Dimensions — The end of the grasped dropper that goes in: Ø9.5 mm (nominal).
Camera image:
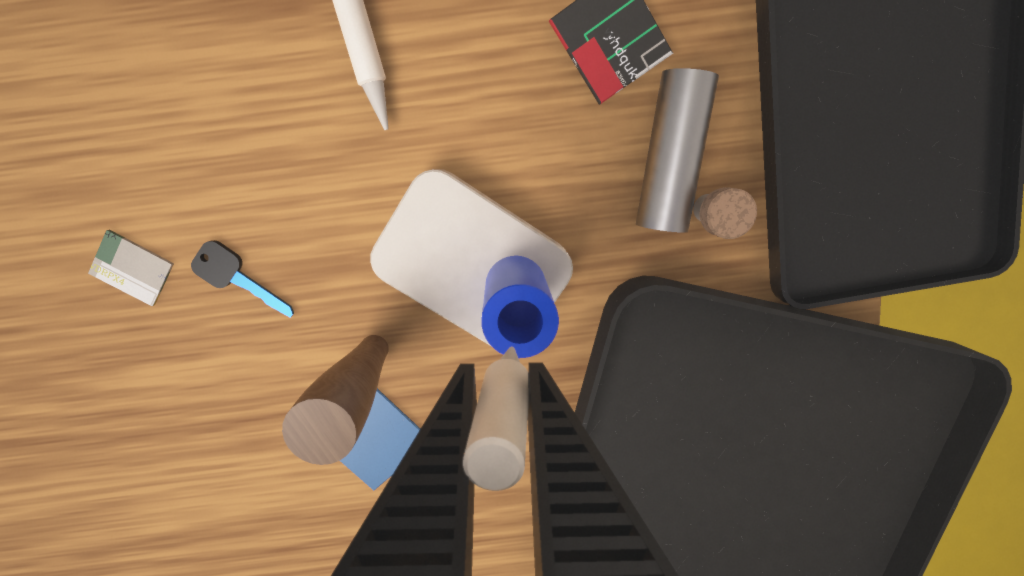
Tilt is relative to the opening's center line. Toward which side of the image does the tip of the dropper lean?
Right

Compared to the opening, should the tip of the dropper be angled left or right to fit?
Left.

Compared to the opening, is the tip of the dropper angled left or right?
Right.

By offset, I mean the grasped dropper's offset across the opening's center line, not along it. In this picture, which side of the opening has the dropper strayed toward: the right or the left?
It has strayed toward the left.

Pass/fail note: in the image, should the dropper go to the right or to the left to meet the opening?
To the right

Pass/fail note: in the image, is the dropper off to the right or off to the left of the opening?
Off to the left
